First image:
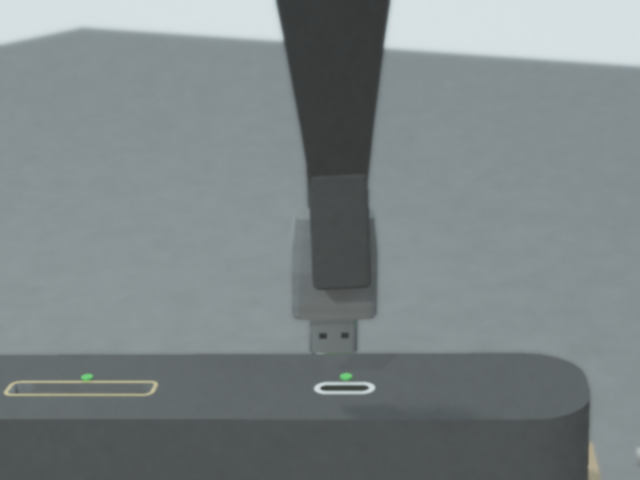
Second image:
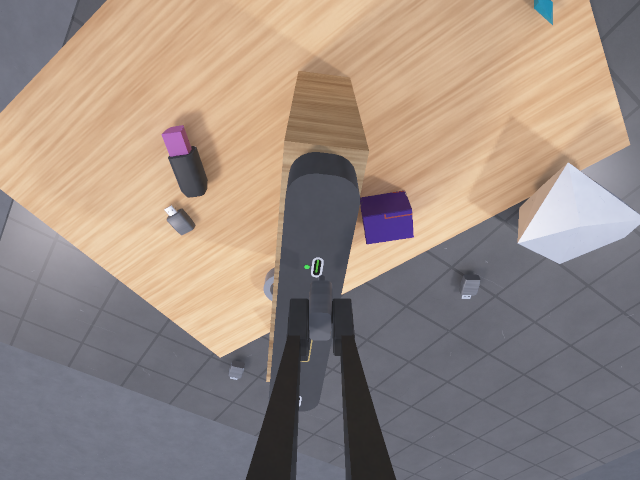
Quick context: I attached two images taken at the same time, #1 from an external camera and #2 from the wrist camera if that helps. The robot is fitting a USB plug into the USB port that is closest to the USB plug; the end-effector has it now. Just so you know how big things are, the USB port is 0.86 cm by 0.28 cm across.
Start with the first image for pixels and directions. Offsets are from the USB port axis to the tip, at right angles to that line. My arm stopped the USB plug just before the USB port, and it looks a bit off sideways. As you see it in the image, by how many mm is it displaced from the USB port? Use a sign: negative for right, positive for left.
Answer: +1.6 mm

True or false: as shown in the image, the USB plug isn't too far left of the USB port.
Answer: False

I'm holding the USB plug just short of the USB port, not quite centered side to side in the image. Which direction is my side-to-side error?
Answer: Leftward.

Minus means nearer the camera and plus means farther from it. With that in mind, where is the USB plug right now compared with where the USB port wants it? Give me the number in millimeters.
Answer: -1.9 mm

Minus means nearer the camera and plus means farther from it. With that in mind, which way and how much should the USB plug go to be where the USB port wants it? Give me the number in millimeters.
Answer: +1.9 mm

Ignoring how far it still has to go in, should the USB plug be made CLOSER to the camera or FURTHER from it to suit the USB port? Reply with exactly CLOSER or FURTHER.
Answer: FURTHER

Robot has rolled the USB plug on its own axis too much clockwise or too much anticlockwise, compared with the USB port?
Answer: anticlockwise

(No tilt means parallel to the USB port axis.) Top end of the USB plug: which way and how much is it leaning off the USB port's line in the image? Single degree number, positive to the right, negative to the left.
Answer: 2°

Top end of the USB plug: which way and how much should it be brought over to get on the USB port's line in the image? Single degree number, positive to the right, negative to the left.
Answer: -2°
